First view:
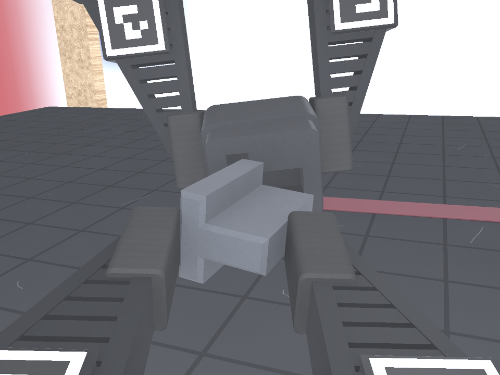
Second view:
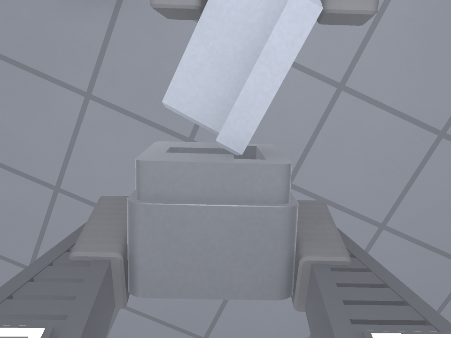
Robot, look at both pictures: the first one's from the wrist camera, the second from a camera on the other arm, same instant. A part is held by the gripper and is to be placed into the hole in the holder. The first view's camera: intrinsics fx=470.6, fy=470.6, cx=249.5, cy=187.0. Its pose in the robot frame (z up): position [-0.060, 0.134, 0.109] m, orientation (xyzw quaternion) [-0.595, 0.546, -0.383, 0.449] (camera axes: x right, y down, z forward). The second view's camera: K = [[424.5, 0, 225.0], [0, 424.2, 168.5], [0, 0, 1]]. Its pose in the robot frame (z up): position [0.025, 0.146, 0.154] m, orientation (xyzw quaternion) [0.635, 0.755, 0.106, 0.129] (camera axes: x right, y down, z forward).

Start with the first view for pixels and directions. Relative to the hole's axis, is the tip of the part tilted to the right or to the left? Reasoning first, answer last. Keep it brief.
Tip at (276, 201)
20 mm back along its center line: (241, 230)
If it were straight, that would be at (285, 247)
The difference has a component of 40.6 px to the left
At about 4.98 px/mm, that's 40.6 / 4.98 = 8.2 mm
Its rear end leans asin(8.2 / 20) = 24° that way, so its tip points to the right
Final answer: Right

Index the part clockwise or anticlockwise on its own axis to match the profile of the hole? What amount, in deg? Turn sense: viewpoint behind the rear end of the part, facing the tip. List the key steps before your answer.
Across its tip, its midline runs from (245, 194) to (309, 208)
Matched to the hole, that would run from (245, 199) to (309, 203)
So it's rolled about 8° clockwise
Final answer: 8 degrees anticlockwise

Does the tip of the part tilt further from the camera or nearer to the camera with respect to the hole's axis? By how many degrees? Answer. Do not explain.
14 degrees further

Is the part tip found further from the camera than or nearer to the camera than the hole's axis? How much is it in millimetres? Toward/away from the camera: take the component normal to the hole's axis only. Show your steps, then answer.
The first view: tip at (276, 201), hole at (266, 185)
The second view: tip at (205, 124), hole at (214, 150)
Let g be the gap along the axis, d the offset away from the first view's camera, and s the offset to the right in the first view
s ≈ 1.8 mm
In the first view it looks 4.0 mm out along the axis: 0.44 g + 0.9 d - 0.02 s = 4.0
In the second view it looks 5.2 mm out along the axis: 0.99 g + 0.14 d - 0.01 s = 5.2
Solving: g = 5.0 mm, d = 2.0 mm
Final answer: 2.0 mm further
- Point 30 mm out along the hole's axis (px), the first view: (277, 254)
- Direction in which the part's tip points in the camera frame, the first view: [0.41, -0.27, 0.87]
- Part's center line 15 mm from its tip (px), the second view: (240, 55)
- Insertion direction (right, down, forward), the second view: [-0.03, 0.98, 0.18]
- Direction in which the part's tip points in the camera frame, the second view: [-0.45, 0.83, 0.34]
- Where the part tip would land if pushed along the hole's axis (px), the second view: (205, 149)
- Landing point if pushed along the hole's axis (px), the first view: (274, 191)

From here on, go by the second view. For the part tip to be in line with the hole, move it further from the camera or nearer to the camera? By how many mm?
2.0 mm nearer
